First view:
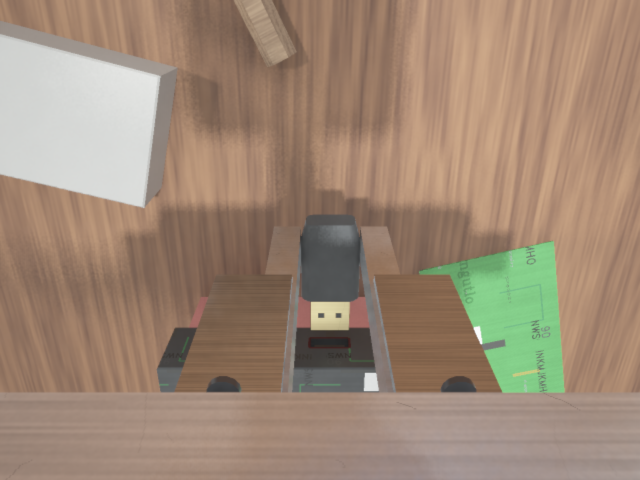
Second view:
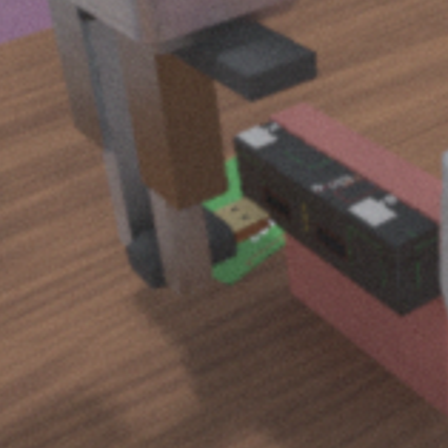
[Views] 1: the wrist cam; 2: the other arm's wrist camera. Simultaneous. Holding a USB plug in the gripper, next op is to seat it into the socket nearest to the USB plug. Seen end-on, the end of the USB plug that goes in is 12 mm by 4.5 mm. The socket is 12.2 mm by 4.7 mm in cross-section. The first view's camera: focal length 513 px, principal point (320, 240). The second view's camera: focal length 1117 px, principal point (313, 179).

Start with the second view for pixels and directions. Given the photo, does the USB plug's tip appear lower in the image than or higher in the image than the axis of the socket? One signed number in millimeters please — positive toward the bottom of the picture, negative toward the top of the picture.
0.0
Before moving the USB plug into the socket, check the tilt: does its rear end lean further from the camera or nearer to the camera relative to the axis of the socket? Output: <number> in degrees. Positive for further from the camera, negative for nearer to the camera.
0
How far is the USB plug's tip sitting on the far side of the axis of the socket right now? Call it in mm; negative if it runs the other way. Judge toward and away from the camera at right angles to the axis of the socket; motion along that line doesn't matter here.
0.0
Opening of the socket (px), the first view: (329, 342)
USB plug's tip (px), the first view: (329, 326)
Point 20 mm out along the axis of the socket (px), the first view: (329, 289)
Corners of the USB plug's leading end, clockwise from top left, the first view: (310, 322), (348, 322), (348, 330), (310, 330)
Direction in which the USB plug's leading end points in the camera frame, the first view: [0.00, 0.91, 0.42]
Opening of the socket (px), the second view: (277, 203)
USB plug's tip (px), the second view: (258, 212)
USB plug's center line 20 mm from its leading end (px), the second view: (195, 241)
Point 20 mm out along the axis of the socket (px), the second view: (215, 232)
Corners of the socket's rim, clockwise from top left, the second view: (263, 187), (289, 205), (290, 219), (265, 201)
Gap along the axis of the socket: 6.3 mm
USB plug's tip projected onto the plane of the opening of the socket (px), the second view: (277, 203)
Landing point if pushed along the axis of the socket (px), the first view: (329, 342)
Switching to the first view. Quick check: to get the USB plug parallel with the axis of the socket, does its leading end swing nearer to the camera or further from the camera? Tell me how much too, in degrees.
0 deg
